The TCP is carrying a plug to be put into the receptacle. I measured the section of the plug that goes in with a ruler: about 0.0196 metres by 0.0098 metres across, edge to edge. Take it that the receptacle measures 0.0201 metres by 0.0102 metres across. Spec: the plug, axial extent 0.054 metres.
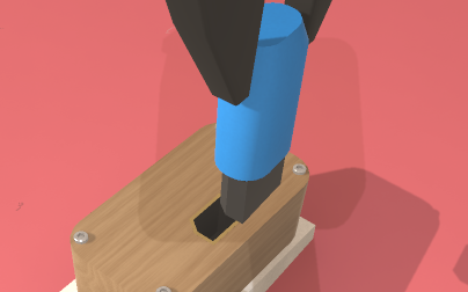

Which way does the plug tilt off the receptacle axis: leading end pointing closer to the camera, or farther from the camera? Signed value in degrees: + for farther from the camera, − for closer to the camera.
2.2

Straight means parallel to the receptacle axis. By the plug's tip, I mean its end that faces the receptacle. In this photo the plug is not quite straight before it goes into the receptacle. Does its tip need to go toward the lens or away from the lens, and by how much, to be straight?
Toward the lens, 2.2°

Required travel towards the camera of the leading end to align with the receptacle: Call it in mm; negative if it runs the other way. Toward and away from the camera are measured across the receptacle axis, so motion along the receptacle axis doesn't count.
-6

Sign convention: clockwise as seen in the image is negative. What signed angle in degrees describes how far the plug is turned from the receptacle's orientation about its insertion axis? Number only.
2.5

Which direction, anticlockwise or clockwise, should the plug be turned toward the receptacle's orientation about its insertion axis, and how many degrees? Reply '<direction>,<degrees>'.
clockwise,2.5

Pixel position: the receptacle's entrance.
x=220, y=215

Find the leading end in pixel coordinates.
x=247, y=196

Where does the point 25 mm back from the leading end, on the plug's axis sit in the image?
x=255, y=127

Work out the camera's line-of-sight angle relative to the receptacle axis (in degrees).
45.2

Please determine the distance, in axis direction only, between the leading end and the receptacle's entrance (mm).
15

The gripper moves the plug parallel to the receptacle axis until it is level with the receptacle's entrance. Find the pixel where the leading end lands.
x=242, y=233

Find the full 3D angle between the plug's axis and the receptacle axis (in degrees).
2.6
